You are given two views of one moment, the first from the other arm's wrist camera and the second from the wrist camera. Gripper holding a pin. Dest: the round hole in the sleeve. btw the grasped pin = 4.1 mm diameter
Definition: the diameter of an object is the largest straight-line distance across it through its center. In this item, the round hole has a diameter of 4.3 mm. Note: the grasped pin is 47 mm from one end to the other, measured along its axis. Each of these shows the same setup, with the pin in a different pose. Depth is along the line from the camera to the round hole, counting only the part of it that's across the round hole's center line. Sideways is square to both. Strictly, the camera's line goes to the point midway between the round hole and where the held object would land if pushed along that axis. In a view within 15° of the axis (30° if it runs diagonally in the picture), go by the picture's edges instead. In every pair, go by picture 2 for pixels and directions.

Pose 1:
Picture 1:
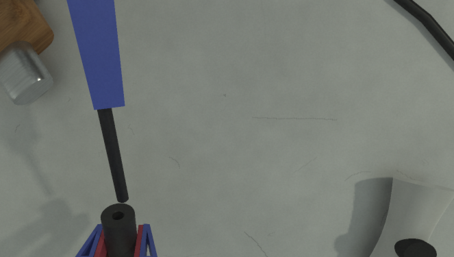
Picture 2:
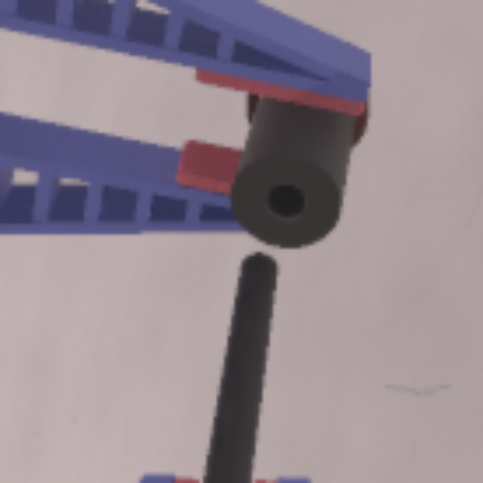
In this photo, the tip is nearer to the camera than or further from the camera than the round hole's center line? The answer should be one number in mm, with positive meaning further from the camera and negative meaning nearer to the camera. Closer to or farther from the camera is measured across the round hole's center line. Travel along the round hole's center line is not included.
3

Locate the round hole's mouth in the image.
[285, 202]

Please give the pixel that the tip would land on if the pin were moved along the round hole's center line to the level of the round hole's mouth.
[270, 222]

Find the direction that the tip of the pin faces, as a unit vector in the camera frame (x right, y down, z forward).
[-0.04, -0.48, 0.88]

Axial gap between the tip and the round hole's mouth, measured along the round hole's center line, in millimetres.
9 mm

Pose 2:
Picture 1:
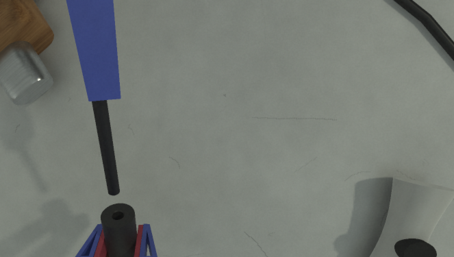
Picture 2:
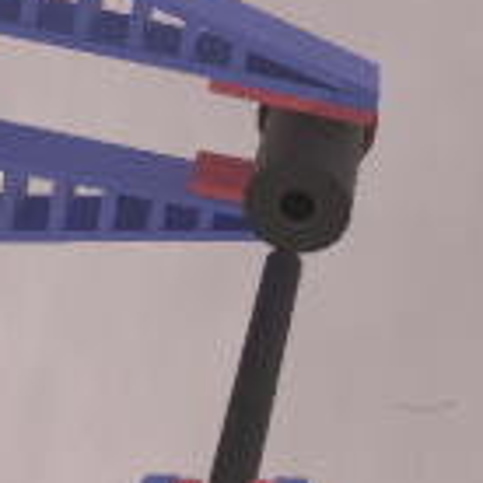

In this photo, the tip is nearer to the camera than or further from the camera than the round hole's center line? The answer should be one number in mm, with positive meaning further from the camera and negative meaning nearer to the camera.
0

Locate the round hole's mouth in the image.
[296, 208]

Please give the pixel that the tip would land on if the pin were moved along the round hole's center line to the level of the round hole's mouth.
[296, 208]

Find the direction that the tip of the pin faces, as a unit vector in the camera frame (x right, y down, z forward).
[0.03, -0.50, 0.87]

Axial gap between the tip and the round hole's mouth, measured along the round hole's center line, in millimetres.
11 mm

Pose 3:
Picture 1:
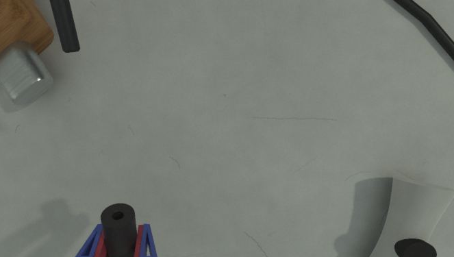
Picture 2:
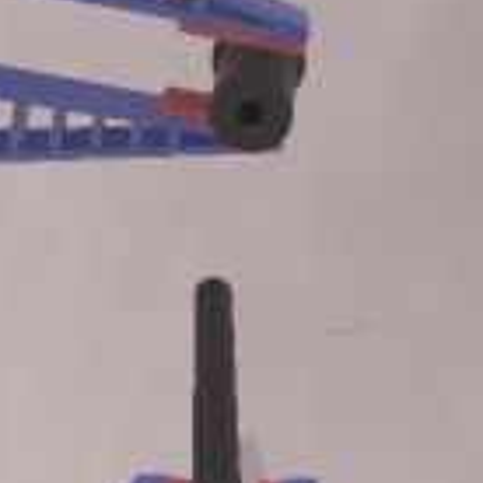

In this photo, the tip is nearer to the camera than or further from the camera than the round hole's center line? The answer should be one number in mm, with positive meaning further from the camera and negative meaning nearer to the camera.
-4

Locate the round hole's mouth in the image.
[250, 115]

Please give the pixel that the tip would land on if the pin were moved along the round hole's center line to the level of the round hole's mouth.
[247, 87]

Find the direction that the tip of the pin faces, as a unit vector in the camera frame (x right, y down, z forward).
[-0.17, -0.40, 0.90]

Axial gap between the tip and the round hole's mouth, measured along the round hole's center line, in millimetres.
56 mm

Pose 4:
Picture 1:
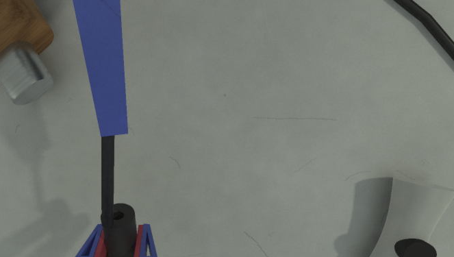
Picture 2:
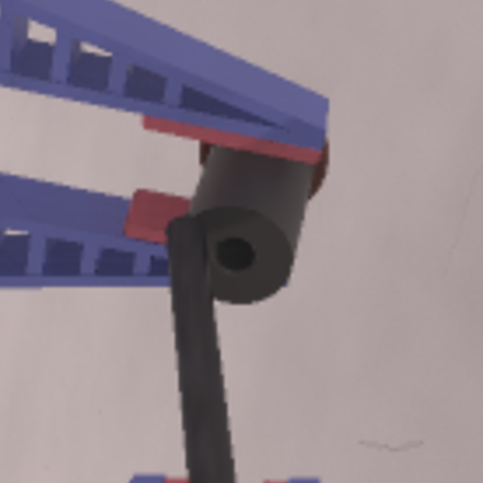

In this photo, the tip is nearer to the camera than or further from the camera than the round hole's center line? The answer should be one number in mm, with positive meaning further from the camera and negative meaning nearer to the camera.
-2

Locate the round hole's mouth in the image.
[234, 256]

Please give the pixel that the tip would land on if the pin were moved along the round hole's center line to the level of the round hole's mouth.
[185, 224]

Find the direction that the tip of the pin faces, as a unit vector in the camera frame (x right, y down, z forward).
[-0.22, -0.61, 0.76]

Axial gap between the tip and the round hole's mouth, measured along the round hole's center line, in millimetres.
1 mm

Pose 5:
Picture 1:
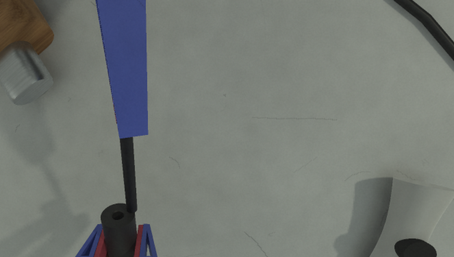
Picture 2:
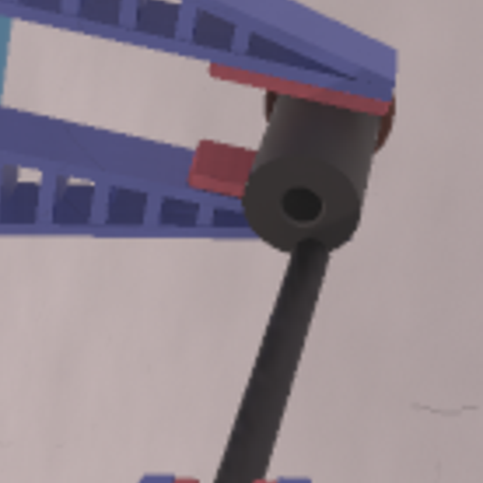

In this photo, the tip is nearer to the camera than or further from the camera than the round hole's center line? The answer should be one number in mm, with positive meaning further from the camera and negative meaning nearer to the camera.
5

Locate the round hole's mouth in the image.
[301, 207]

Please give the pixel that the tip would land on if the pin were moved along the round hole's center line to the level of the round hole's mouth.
[312, 250]

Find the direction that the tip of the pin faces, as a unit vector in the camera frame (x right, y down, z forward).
[0.10, -0.53, 0.84]

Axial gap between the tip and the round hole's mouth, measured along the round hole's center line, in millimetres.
0 mm
